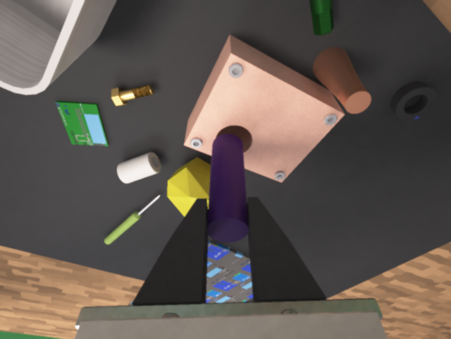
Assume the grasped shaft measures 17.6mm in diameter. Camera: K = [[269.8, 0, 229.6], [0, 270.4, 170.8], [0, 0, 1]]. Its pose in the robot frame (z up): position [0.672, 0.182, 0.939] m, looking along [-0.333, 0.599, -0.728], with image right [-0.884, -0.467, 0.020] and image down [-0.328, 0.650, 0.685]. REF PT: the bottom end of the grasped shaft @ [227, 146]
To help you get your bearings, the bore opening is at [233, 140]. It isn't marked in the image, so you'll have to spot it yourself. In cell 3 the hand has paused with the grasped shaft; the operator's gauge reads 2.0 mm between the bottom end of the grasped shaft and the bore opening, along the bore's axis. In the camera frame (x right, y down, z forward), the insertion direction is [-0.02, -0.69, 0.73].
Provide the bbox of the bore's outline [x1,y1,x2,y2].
[215, 125, 252, 155]
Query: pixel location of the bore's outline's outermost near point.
[233, 125]
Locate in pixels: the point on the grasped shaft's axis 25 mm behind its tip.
[227, 177]
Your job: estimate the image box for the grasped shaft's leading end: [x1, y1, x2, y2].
[212, 133, 242, 158]
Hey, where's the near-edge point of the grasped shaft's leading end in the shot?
[226, 133]
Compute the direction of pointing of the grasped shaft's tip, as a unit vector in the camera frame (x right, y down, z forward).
[-0.01, -0.69, 0.73]
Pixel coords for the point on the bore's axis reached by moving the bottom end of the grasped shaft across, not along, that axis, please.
[234, 143]
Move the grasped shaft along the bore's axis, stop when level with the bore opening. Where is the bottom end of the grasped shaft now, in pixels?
[227, 144]
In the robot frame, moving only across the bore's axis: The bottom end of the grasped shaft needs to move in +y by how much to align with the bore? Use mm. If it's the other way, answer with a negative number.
-3.8
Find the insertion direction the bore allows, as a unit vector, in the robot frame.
[0.00, 0.00, -1.00]
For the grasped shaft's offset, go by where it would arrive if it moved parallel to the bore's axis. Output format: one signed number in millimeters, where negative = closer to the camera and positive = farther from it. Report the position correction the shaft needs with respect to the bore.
-2.2
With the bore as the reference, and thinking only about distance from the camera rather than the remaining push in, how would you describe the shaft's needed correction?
Closer to the camera
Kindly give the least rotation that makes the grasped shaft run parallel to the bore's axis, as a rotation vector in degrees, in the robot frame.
[0, -1, 0]
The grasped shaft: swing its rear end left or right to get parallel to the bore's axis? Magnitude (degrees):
1 deg right
